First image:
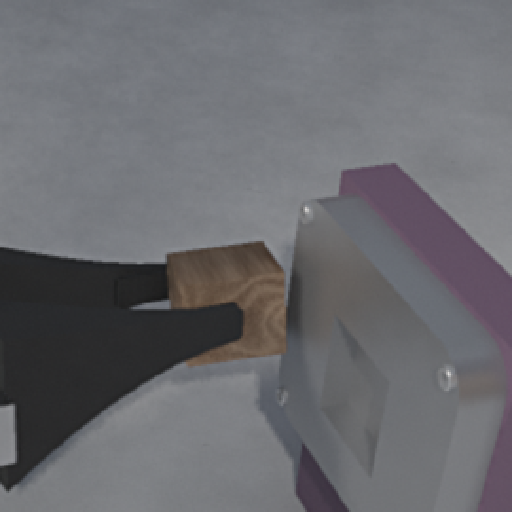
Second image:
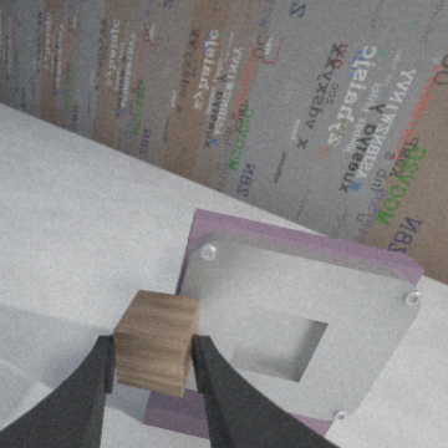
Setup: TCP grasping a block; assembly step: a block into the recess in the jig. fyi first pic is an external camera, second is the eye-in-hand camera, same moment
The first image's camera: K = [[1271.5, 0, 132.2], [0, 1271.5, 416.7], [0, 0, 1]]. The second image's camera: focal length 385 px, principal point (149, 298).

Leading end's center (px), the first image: (275, 295)
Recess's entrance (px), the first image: (352, 395)
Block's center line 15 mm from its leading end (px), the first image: (222, 303)
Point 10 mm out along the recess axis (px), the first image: (316, 402)
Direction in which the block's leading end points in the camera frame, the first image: [0.99, -0.15, 0.09]
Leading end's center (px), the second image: (169, 319)
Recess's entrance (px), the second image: (275, 346)
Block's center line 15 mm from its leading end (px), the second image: (158, 342)
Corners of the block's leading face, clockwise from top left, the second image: (139, 288), (200, 297), (197, 348), (141, 338)
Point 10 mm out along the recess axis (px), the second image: (279, 361)
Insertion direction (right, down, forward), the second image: [0.13, -0.48, 0.87]
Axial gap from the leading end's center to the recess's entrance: 2.7 mm
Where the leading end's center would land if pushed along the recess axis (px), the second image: (169, 315)
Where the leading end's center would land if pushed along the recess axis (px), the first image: (284, 294)
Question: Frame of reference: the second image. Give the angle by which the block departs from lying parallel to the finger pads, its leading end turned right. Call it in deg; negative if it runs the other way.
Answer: 17
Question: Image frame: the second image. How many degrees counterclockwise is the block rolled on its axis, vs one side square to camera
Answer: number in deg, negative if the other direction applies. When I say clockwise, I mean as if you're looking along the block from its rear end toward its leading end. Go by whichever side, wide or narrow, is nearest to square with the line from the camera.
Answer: 19
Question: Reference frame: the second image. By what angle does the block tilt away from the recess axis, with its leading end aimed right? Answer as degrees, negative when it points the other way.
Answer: 10
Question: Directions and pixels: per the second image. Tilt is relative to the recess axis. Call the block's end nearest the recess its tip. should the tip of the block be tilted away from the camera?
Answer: yes
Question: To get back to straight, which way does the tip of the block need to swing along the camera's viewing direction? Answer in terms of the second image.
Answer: Away from the camera
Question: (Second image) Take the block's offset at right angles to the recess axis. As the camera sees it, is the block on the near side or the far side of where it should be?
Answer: the near side
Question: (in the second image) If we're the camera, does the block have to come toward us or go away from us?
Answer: away from us
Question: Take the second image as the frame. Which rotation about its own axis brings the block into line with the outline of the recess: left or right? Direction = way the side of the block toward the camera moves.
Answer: Right
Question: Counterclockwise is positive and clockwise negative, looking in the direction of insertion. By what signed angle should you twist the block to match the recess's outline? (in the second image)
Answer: -11°
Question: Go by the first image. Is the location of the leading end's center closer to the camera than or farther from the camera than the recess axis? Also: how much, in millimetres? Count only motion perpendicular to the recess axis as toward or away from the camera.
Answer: 33.0 mm farther
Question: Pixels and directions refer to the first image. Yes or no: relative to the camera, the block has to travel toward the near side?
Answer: Yes
